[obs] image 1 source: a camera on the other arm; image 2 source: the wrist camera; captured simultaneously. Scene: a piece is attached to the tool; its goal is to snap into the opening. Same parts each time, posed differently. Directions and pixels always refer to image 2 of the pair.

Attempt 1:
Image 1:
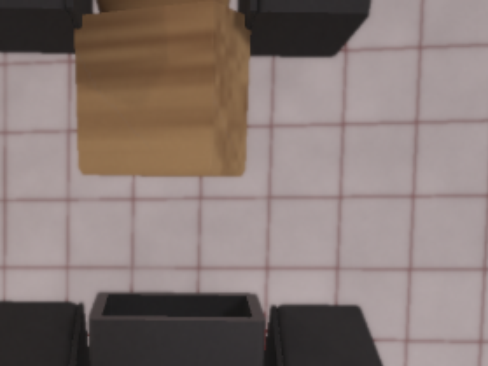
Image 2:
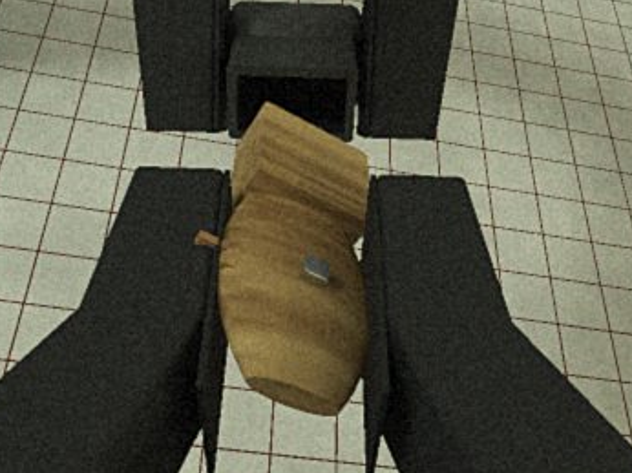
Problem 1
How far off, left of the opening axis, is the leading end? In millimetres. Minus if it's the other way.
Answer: -1.6

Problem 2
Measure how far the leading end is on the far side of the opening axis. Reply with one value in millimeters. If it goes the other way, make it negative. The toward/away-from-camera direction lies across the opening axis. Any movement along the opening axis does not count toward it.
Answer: -0.1

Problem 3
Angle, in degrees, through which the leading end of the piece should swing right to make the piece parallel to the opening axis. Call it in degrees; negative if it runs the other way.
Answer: 0

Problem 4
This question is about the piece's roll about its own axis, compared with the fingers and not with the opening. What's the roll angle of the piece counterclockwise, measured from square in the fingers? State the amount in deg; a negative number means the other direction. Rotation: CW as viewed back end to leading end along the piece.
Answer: -29

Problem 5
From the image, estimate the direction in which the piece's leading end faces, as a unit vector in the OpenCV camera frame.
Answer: [0.02, -0.68, 0.73]

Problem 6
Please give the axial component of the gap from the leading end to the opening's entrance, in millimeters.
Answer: 12.6 mm

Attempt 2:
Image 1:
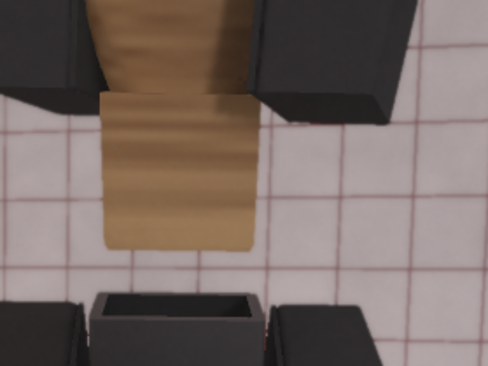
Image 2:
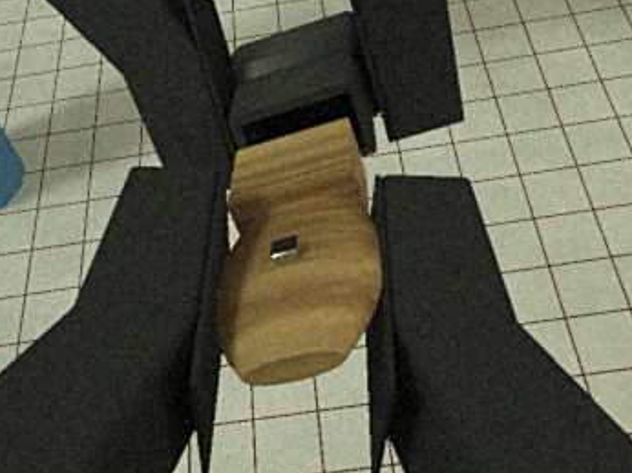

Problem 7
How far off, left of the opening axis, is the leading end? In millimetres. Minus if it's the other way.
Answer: 0.1

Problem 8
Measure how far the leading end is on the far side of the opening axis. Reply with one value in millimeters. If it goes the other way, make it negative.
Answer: 0.0

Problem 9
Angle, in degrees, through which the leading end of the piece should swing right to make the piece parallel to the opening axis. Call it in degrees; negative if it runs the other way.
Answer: 0

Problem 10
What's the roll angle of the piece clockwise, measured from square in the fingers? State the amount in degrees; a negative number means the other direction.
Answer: -20

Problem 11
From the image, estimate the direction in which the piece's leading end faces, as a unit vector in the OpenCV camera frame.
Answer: [0.02, -0.59, 0.81]

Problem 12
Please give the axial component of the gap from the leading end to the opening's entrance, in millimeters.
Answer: 6.3 mm

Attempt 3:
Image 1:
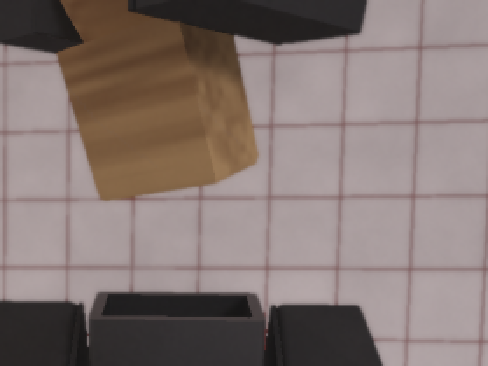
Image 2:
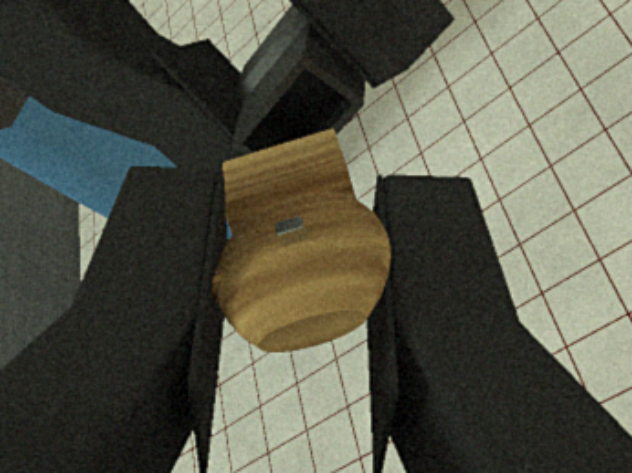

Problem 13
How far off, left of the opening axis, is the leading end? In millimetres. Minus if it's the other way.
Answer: 0.2

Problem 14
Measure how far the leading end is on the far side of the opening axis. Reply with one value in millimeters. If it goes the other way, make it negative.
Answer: -0.1

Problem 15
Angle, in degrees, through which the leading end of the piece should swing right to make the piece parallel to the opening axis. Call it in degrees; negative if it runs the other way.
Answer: 7

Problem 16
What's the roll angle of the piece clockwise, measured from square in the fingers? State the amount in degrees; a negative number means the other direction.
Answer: -18

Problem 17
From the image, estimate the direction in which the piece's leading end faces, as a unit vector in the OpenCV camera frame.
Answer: [-0.07, -0.46, 0.88]

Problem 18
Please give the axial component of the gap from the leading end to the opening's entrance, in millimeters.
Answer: 12.0 mm

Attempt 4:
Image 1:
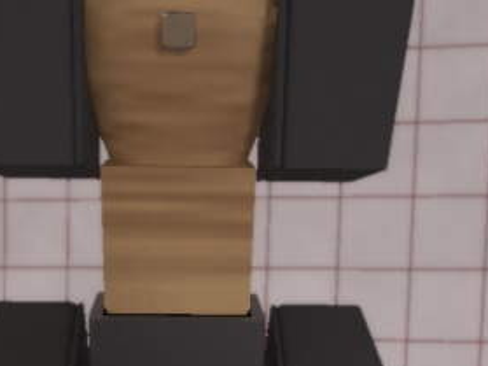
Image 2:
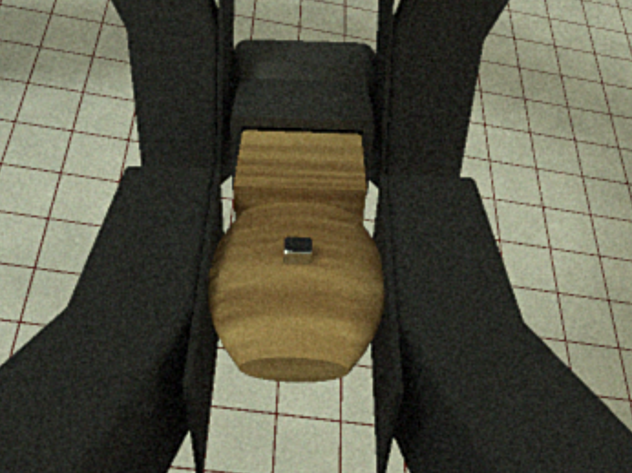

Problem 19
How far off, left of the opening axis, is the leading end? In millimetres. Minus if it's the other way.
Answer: 0.0

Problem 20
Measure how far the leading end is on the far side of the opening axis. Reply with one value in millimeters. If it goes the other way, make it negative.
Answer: 0.0

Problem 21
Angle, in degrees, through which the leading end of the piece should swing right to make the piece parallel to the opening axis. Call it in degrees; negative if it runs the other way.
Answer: 0

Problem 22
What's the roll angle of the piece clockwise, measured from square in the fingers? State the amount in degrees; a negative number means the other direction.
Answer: 0

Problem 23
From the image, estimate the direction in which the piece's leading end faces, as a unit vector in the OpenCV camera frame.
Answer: [0.02, -0.59, 0.81]

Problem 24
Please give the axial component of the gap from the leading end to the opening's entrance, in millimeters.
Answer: 0.1 mm
